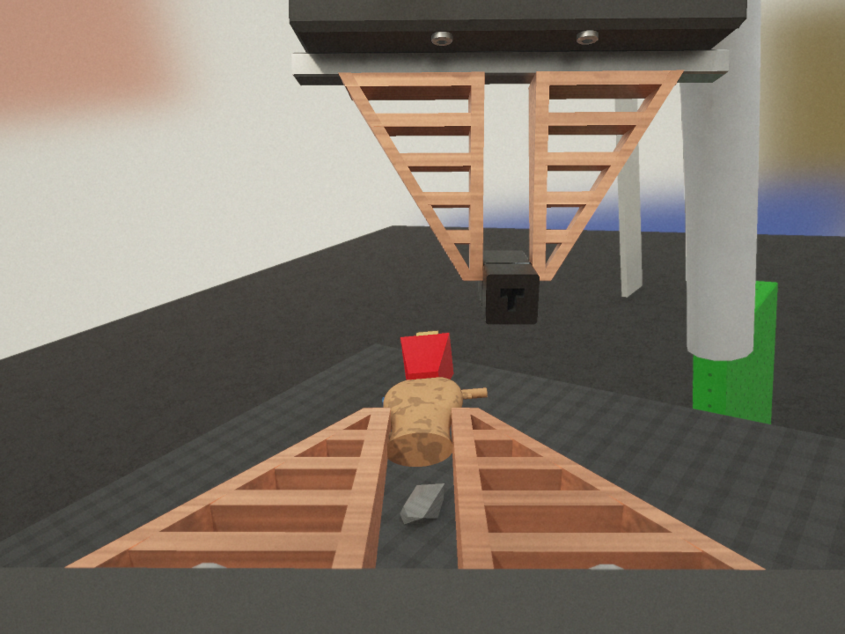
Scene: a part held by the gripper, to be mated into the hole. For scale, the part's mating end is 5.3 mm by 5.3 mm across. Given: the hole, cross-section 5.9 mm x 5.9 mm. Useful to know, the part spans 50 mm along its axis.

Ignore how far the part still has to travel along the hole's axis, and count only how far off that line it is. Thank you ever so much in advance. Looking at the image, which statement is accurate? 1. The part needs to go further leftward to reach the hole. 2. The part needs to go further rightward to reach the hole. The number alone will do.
2
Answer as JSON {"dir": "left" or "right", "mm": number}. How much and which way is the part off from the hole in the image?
{"dir": "left", "mm": 21.9}
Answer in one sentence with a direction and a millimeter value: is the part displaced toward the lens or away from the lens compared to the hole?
It is displaced 6.4 mm away from the lens.
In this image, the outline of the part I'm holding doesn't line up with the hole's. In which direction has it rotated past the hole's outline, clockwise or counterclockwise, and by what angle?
Counterclockwise, 6°.
